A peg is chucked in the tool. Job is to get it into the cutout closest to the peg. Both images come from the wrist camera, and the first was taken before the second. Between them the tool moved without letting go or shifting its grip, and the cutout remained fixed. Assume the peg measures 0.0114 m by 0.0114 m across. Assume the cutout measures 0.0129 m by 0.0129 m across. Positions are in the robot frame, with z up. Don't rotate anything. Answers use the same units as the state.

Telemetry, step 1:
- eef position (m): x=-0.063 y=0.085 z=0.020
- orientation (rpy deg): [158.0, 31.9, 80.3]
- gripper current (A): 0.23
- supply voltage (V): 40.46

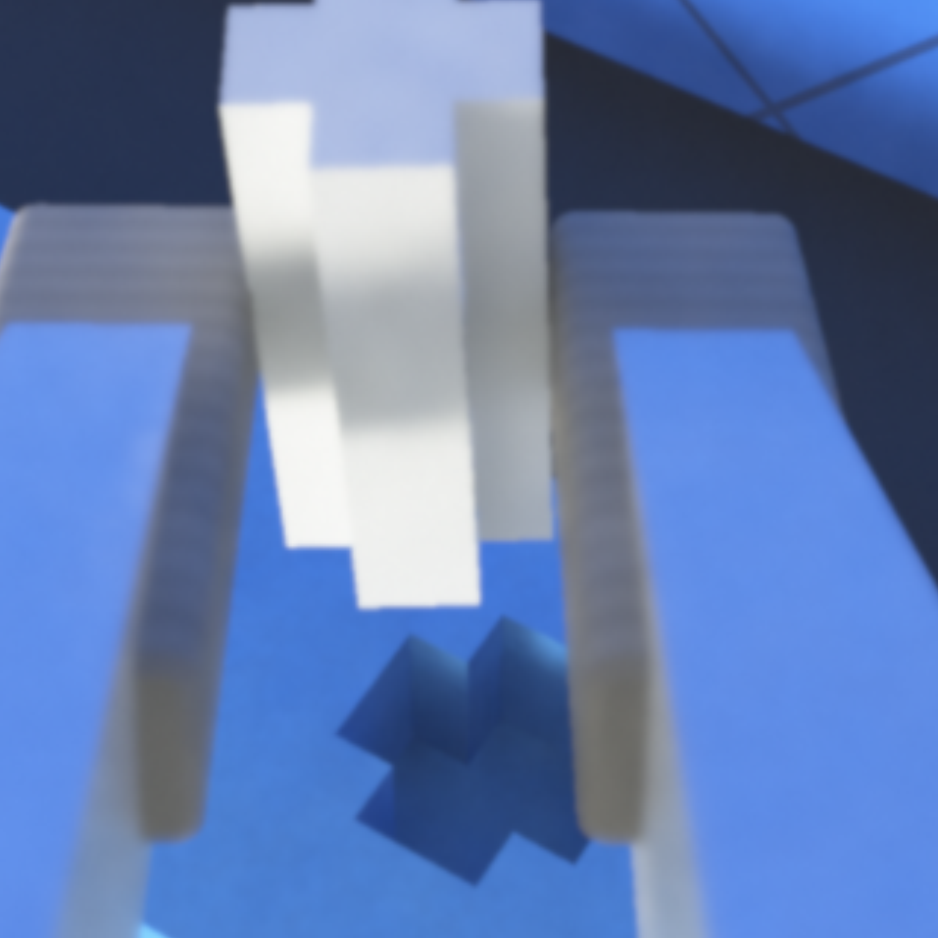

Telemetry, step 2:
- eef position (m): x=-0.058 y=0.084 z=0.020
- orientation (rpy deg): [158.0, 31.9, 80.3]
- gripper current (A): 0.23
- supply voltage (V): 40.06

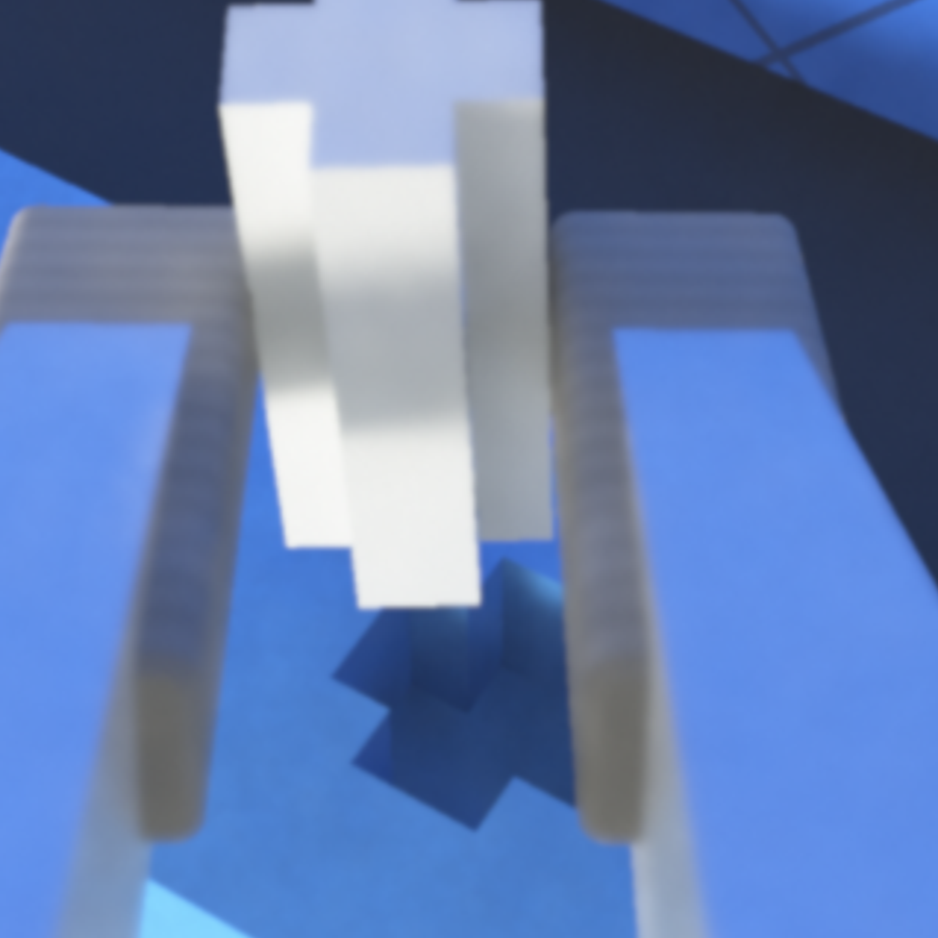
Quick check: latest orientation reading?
[158.0, 31.9, 80.3]
